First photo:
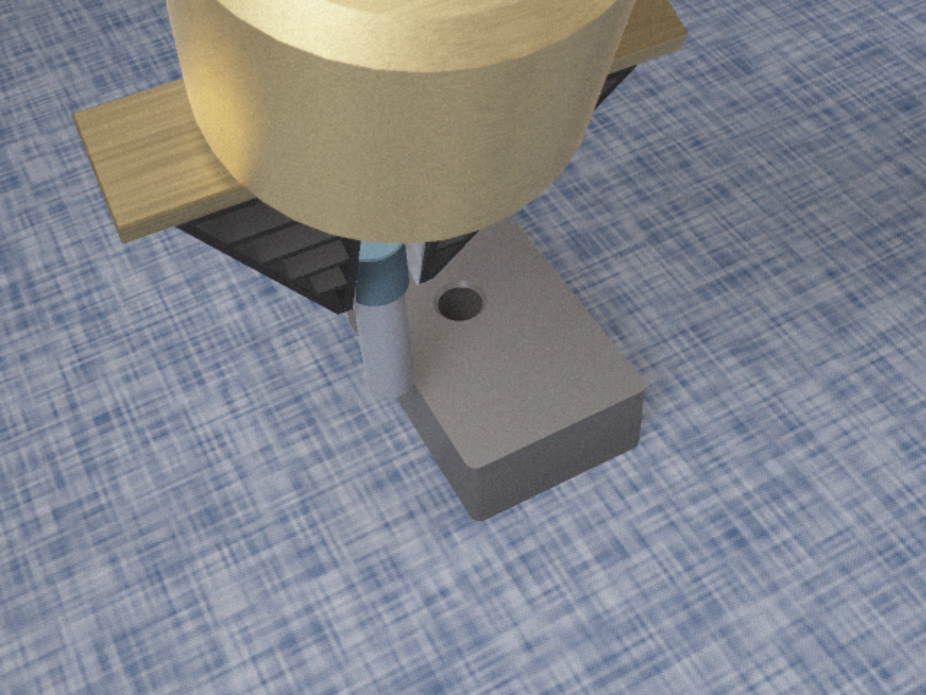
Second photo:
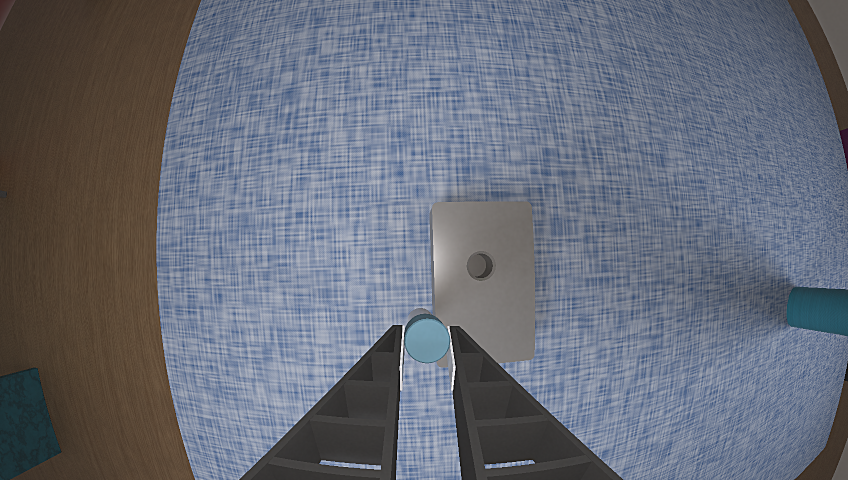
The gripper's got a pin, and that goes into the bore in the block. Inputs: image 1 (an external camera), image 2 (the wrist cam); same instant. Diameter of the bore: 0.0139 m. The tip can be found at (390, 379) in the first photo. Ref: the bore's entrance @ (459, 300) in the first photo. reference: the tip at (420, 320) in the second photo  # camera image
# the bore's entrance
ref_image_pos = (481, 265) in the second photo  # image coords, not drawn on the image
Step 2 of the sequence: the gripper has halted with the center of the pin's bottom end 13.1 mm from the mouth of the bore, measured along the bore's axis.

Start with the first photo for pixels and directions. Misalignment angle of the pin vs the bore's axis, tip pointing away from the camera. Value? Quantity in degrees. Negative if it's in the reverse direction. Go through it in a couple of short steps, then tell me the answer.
If it were straight, the pin would be seen about 38° from end-on
It's seen about 41° from end-on
Its back end leans 41 - 38 = 3° away from the camera, so its tip points towards the camera
So: -3
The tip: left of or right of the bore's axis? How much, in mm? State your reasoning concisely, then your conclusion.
Tip at (390, 379), bore at (459, 300)
Gap along the axis ≈ 13.1 mm
Pushed straight in, it lands at (395, 407)
Its miss has a component of 76.5 px left
Scale that way ≈ 3.35 px/mm
Offset = 76.5 / 3.35 = 22.8 mm
So: left, 22.8 mm
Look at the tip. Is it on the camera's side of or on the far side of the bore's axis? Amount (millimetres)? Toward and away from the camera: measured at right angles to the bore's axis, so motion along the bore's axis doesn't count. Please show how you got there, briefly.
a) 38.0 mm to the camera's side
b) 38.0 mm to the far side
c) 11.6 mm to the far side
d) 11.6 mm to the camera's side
Tip at (390, 379), bore at (459, 300)
Gap along the axis ≈ 13.1 mm
Pushed straight in, it lands at (395, 407)
Its miss has a component of 98.4 px towards the camera
Scale that way ≈ 2.59 px/mm
Offset = 98.4 / 2.59 = 38.0 mm
So: a
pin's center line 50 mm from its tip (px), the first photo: (371, 247)
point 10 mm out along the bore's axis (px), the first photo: (458, 278)
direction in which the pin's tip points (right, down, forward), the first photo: [0.05, 0.67, 0.74]
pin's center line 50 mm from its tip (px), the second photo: (426, 339)
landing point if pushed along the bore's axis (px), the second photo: (419, 316)
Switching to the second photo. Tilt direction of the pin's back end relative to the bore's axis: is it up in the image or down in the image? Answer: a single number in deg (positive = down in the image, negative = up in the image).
-2
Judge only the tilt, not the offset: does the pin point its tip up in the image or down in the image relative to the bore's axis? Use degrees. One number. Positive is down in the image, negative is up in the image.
2
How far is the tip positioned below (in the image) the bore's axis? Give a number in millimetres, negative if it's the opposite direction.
28.1
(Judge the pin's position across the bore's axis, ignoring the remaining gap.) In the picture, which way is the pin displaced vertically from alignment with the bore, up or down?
Down
